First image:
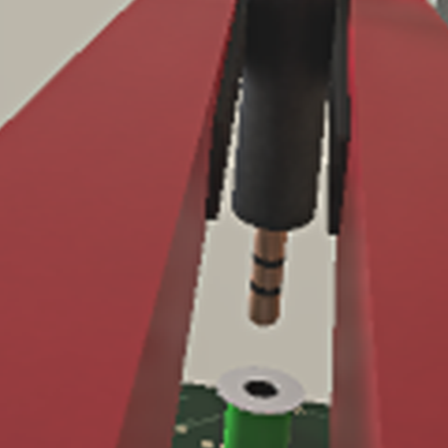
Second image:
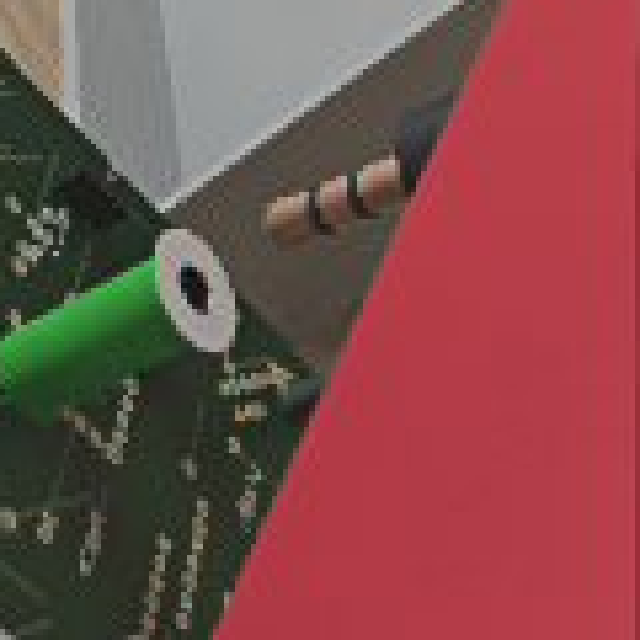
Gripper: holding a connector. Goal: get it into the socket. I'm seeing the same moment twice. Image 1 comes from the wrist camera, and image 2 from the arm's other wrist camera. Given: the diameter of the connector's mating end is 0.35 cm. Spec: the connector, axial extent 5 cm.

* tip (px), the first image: [262, 320]
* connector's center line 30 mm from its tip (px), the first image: [286, 72]
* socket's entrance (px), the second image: [195, 289]
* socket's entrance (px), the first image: [261, 389]
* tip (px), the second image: [275, 229]
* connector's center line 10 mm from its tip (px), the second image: [386, 185]
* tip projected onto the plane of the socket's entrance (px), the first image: [256, 382]

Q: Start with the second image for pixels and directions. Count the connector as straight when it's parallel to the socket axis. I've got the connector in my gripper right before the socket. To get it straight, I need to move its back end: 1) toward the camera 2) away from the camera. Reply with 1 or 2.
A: 2

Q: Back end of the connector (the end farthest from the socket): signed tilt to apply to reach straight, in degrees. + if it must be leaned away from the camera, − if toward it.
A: 8°
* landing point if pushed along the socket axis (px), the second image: [193, 272]
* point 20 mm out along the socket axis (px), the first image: [278, 215]

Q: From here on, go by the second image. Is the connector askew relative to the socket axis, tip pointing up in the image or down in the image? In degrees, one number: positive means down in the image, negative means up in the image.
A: -5

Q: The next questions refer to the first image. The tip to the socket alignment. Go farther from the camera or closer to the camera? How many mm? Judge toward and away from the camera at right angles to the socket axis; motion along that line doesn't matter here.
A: closer, 1.3 mm

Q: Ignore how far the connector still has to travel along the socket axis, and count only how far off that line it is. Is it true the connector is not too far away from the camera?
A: No
